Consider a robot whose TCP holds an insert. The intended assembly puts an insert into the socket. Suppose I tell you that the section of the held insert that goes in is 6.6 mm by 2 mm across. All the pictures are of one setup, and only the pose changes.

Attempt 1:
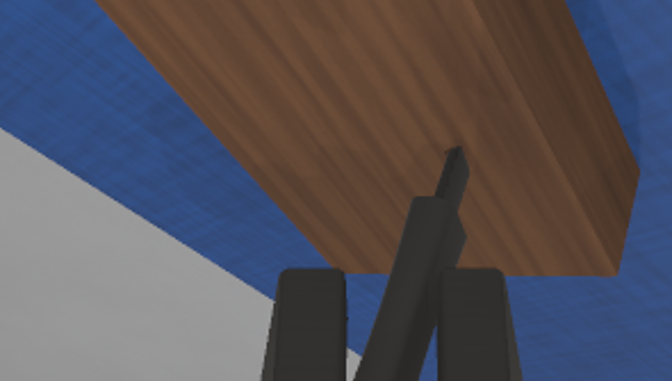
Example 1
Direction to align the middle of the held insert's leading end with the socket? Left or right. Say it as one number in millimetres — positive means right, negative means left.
-0.3
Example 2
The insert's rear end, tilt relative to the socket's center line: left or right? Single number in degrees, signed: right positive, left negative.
0

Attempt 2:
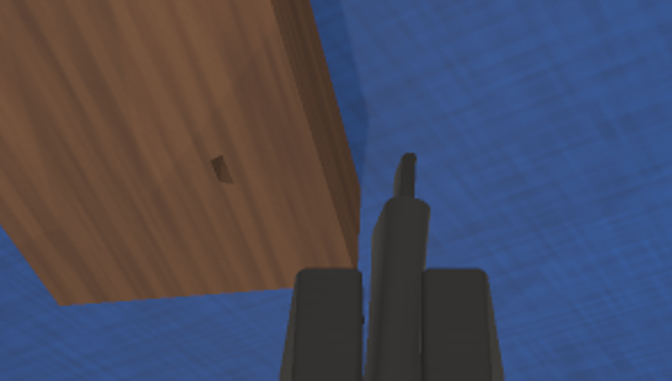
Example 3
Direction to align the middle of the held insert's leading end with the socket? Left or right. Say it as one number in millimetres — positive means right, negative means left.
-27.9
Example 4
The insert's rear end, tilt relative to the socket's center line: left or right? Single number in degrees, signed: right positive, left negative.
-2

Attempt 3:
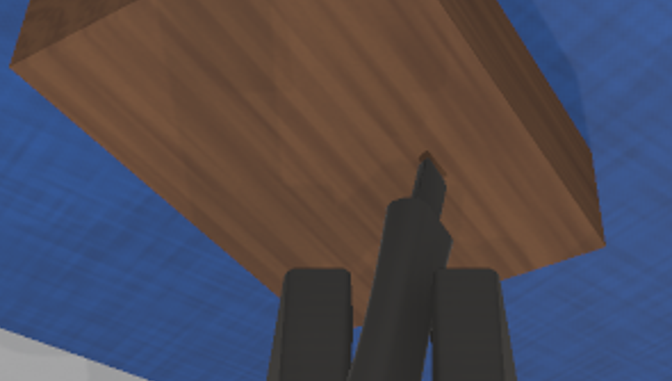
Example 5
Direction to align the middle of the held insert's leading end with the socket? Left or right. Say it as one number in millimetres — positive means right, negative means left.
0.0
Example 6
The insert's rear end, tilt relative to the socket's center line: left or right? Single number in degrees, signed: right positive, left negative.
-10

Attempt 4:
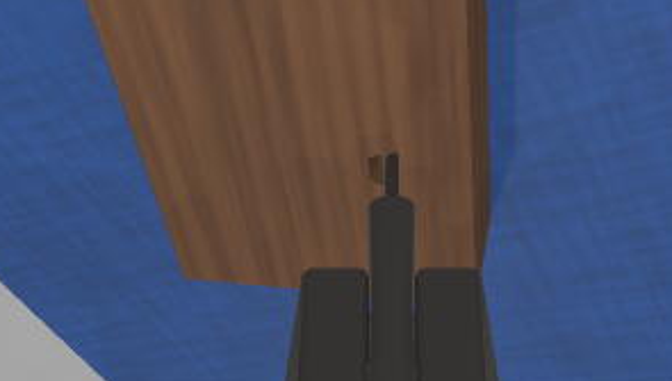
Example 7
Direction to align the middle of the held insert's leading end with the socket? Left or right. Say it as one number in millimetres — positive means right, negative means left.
-2.1
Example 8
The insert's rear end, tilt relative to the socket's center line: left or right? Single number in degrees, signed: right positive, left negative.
11

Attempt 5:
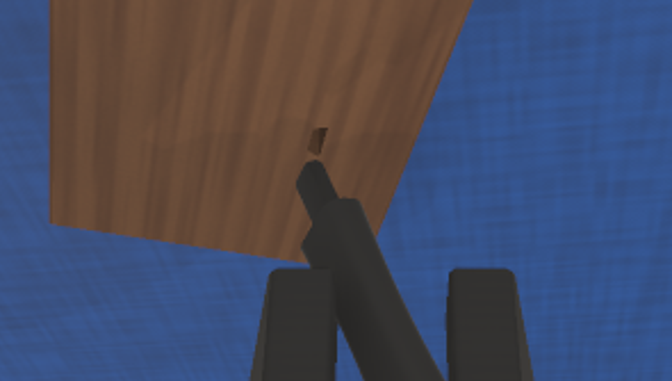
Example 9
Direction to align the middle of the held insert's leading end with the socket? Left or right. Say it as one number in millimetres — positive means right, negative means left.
1.5
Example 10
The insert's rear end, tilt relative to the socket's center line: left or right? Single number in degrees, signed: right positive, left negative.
22

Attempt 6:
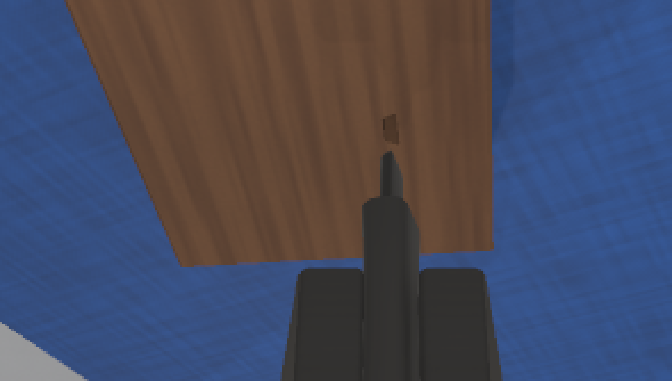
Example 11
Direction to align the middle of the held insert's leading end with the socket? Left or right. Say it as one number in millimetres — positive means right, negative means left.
-0.1
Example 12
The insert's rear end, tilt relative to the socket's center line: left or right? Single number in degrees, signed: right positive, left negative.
0

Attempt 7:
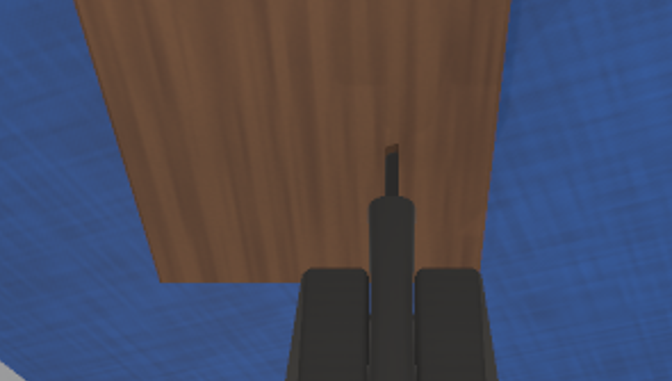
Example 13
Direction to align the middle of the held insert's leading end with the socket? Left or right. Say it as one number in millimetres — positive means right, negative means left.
0.0
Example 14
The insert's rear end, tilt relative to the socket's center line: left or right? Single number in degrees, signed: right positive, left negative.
0

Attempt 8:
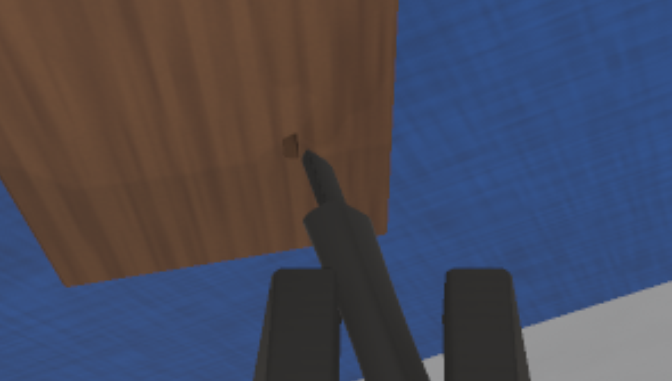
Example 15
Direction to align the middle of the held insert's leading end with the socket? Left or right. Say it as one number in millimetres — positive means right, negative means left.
-3.0
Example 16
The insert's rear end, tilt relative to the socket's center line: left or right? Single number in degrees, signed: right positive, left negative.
8
